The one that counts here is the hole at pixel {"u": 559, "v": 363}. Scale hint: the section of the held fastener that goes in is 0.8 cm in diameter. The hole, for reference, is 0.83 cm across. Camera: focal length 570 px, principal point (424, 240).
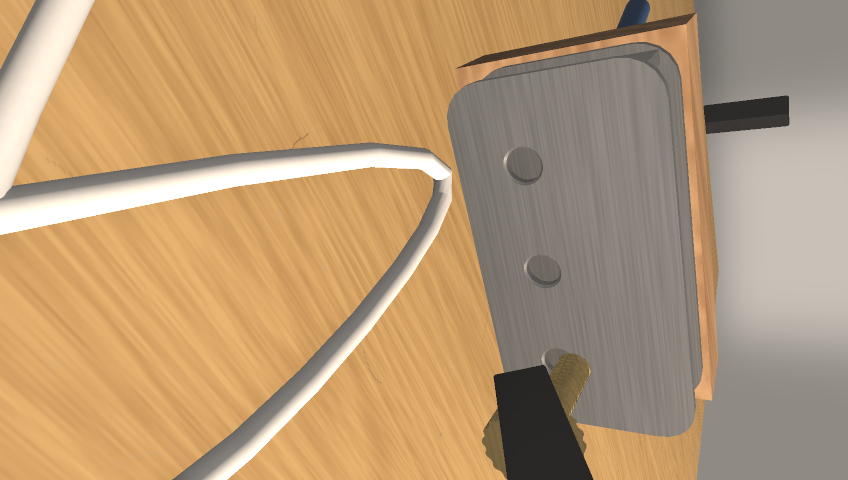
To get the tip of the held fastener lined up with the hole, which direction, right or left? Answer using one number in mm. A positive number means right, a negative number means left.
-3.6
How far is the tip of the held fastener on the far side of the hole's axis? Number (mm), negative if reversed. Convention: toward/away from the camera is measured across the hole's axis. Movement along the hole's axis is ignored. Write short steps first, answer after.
Tip at (574, 366), hole at (559, 363)
Gap along the axis ≈ 10.3 mm
Pushed straight in, it lands at (586, 341)
Its miss has a component of 31.4 px closer to the camera
Scale that way ≈ 3.01 px/mm
Offset = 31.4 / 3.01 = 10.4 mm
Answer: -10.4
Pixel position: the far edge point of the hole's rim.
(554, 373)
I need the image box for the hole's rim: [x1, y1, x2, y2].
[543, 349, 575, 376]
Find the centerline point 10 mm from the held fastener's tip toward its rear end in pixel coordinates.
(560, 393)
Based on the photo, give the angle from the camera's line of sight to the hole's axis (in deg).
42
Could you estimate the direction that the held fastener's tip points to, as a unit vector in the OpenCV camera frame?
[0.51, -0.42, 0.75]
